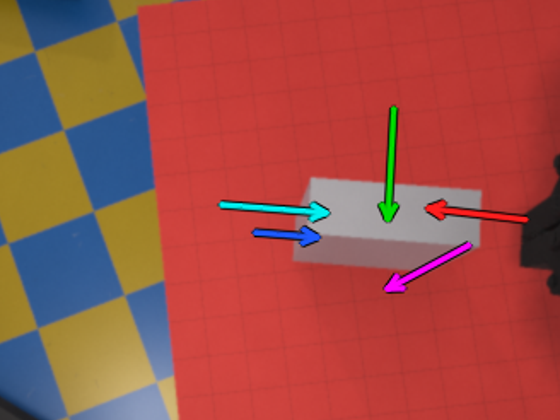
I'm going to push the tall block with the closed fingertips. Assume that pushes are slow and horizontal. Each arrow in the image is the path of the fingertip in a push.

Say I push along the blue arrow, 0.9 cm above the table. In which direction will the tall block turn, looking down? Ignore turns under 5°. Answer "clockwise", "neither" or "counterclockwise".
neither
